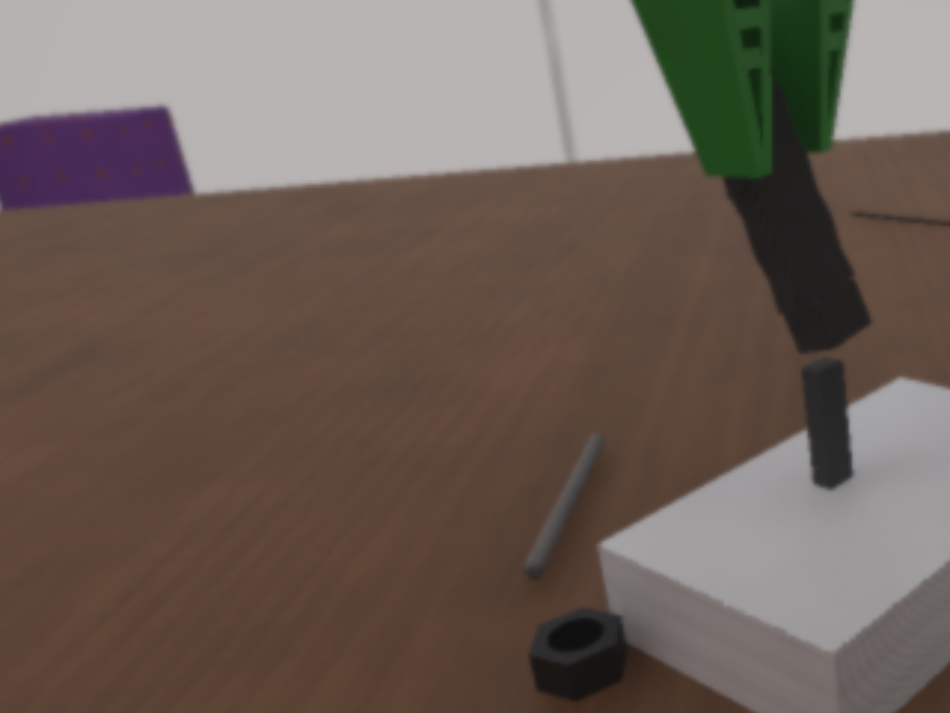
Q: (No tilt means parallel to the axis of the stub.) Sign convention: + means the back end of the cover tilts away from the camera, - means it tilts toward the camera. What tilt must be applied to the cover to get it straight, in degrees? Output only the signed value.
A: -6
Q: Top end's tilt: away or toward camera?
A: away
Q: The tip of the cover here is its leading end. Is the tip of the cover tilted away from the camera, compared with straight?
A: No
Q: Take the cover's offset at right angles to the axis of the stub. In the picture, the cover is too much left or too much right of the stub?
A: Too much right
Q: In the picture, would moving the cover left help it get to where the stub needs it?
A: Yes
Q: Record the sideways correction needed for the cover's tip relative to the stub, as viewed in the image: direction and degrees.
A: Left, 17°
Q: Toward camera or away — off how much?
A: 4.4 mm toward the camera.
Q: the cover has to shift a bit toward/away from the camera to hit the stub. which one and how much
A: away, 4.4 mm
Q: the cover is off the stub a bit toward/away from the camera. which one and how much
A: toward, 4.4 mm
